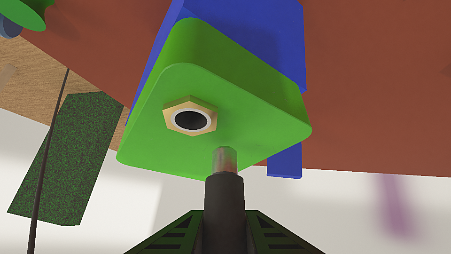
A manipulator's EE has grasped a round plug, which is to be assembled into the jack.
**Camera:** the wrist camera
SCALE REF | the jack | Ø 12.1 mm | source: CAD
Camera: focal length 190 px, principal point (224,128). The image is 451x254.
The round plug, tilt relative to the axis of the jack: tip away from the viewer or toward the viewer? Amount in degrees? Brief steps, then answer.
If it were straight, the round plug would be seen about 62° from end-on
It's seen about 64° from end-on
Its tail end leans 64 - 62 = 2° away from the viewer, so its tip points toward the viewer
Answer: toward, 2°

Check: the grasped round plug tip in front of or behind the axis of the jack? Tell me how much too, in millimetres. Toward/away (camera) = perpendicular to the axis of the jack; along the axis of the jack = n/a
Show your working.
Tip at (224,149), jack at (191,121)
Gap along the axis ≈ 1.5 mm
Pushed straight in, it lands at (224,146)
Its miss has a component of 24.4 px away from the viewer
Scale that way ≈ 1.26 px/mm
Offset = 24.4 / 1.26 = 19.4 mm
Answer: behind, 19.4 mm
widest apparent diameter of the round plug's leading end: 17 px
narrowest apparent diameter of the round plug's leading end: 8 px
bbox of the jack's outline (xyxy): [174, 110, 207, 129]
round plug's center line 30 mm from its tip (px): (224,222)
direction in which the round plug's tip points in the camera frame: [0.00, -0.84, 0.54]
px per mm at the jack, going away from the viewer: 1.6
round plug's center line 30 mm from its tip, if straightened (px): (225,222)
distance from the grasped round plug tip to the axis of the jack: 23.9 mm
